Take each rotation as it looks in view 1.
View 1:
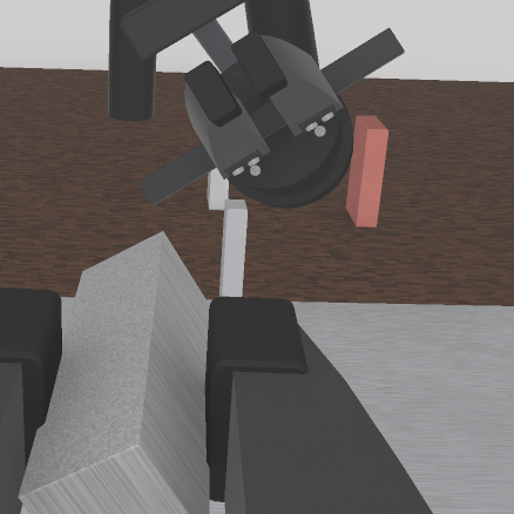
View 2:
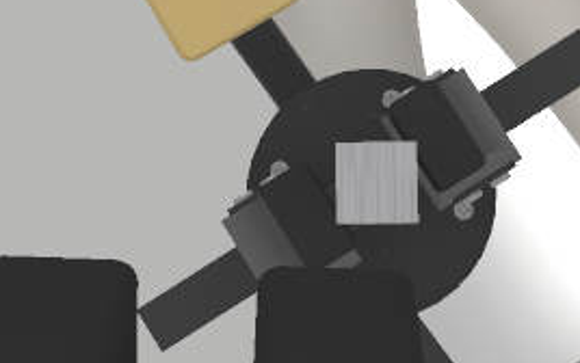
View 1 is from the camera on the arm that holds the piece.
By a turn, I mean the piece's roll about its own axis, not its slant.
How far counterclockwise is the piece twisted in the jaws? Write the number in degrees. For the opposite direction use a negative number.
32
